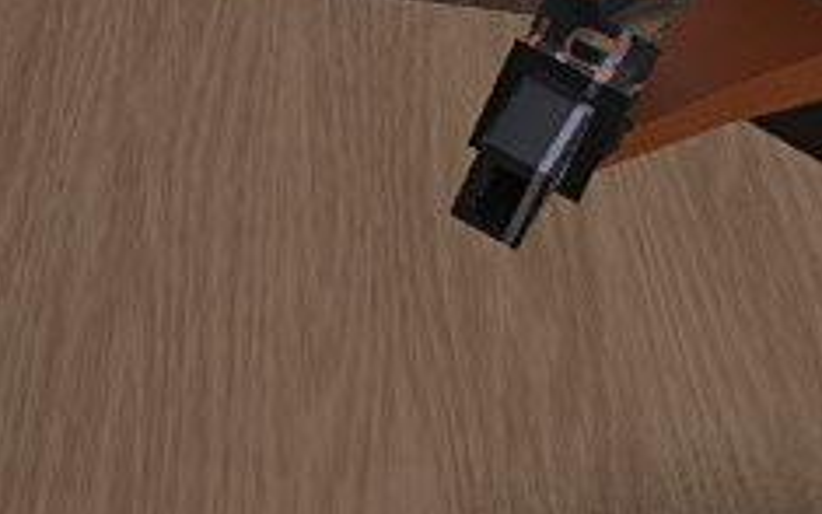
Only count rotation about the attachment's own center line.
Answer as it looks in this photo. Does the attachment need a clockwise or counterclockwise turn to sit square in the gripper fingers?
Counterclockwise

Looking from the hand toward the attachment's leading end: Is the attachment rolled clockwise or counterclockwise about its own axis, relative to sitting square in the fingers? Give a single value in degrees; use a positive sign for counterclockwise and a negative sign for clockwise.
+17
